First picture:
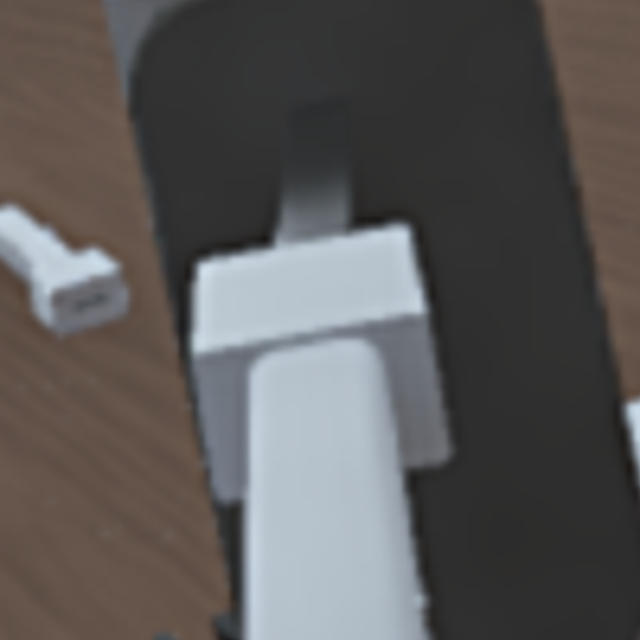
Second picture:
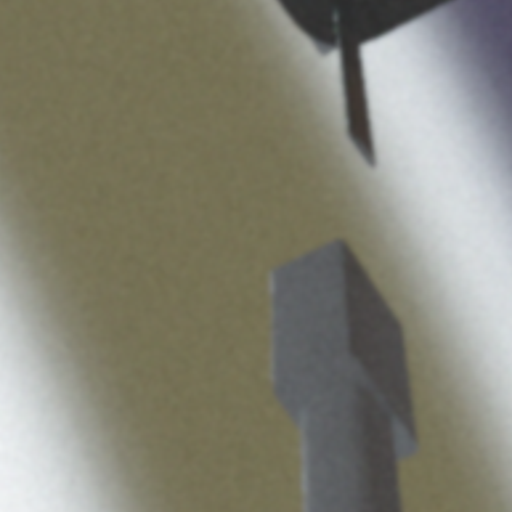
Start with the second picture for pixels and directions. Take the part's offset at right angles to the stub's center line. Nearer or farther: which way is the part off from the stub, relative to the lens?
Farther

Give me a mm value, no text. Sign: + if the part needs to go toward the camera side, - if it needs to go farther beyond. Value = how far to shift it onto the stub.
1

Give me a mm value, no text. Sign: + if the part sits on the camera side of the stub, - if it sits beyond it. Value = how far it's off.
-1

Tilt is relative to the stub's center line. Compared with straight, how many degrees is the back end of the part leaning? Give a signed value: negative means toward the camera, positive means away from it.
-2°

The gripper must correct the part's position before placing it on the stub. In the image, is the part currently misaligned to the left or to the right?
To the left

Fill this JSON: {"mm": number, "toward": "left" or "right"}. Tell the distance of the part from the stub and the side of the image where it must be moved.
{"mm": 5, "toward": "right"}
